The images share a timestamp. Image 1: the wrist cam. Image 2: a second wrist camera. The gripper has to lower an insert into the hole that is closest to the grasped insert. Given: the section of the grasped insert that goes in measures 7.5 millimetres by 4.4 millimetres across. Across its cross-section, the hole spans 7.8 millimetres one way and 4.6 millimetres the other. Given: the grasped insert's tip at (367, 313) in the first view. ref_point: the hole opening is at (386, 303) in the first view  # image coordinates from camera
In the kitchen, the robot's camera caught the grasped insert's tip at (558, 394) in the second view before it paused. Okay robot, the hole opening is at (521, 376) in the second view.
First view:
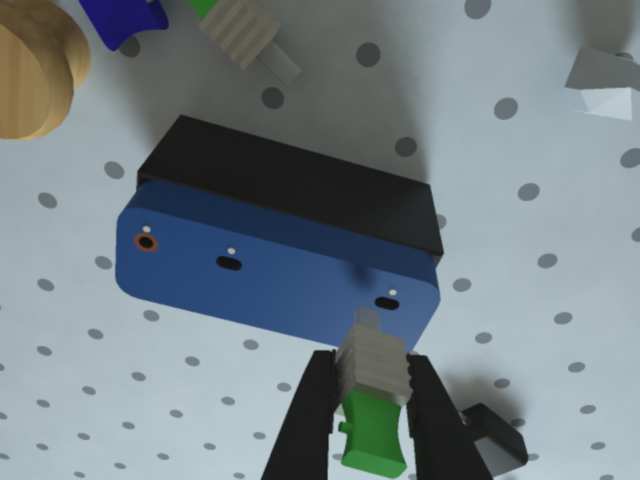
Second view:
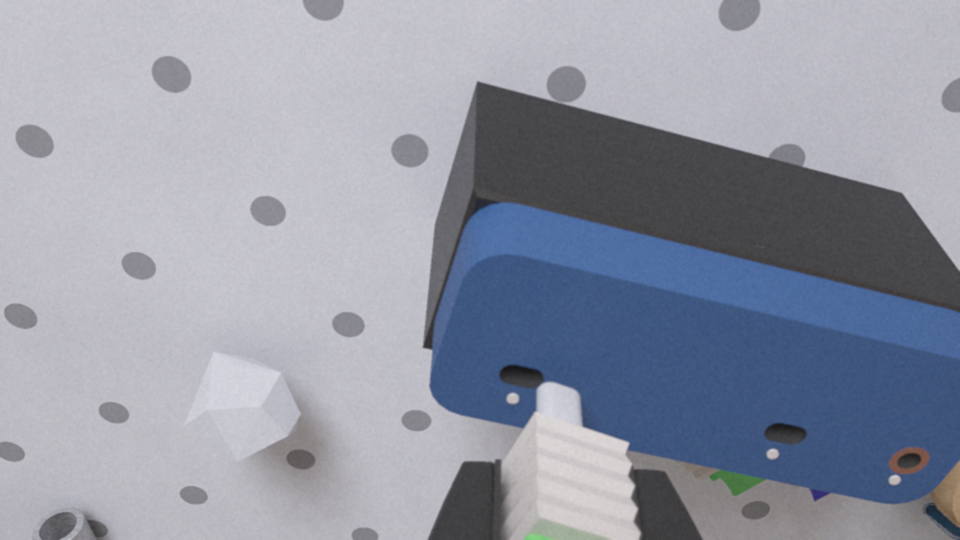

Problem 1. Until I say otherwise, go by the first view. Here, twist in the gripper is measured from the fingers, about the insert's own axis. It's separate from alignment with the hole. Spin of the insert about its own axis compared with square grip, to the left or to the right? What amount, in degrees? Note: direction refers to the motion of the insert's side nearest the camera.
right, 21°
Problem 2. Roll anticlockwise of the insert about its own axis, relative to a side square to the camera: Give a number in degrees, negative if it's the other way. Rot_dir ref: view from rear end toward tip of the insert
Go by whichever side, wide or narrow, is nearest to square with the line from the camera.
-27
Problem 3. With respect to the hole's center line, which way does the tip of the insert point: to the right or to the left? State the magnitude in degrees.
left, 2°
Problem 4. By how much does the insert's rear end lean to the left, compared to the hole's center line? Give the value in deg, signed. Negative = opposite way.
-2
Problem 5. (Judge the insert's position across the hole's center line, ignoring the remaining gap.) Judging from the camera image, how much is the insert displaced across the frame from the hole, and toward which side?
5.9 mm toward the left
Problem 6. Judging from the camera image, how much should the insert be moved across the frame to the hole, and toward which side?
5.9 mm toward the right
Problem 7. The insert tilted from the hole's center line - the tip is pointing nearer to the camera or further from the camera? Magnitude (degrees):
further, 1°
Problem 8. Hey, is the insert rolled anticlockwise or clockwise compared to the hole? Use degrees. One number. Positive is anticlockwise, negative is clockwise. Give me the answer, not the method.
-7
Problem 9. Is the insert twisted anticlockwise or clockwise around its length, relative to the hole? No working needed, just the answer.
clockwise
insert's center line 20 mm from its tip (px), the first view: (369, 366)
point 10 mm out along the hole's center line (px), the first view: (388, 327)
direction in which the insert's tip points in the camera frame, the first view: [0.05, -0.58, 0.81]
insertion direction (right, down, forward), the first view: [0.07, -0.59, 0.80]
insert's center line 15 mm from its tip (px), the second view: (561, 464)
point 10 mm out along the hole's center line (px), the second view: (523, 418)
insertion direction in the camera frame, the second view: [0.02, -0.57, 0.82]
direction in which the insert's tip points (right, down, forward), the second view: [0.05, -0.58, 0.81]
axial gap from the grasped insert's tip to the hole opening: 4.5 mm
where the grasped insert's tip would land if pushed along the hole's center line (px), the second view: (556, 376)
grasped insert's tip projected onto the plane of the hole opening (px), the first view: (367, 303)
